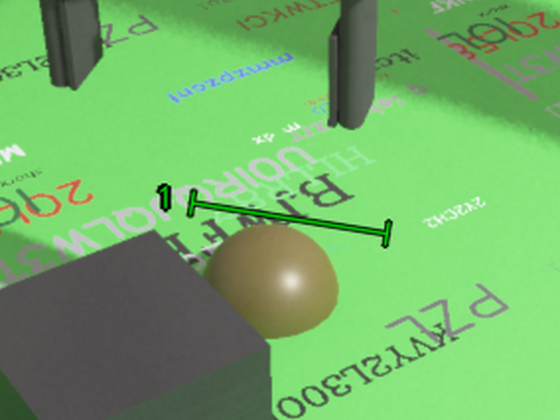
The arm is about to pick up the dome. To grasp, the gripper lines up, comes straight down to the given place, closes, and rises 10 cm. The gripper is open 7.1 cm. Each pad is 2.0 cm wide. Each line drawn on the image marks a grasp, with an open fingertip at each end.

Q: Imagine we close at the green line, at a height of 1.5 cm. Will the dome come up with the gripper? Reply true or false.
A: false
